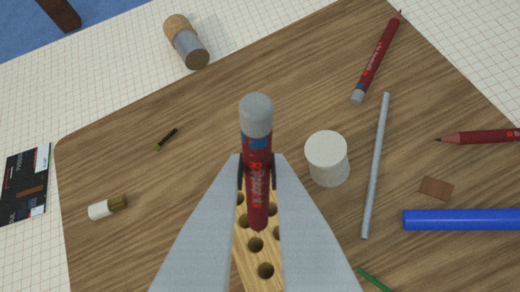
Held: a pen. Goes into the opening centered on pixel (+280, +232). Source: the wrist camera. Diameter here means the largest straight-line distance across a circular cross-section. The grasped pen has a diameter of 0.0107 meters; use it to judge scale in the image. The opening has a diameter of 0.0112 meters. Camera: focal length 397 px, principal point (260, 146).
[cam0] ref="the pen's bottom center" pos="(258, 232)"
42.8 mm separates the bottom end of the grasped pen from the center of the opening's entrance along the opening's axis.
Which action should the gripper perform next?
Tilt the pen's top 13.6° left, pivoting on its bottom. Move the pen 4.7 mm right and 13.5 mm up in the image. Then push it straight in.
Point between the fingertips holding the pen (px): (257, 158)
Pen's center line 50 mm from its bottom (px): (257, 197)
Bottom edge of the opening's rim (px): (280, 240)
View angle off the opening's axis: 21.1°
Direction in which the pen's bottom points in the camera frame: [0.00, 0.51, 0.86]
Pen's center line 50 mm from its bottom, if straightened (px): (232, 198)
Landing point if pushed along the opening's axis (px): (273, 252)
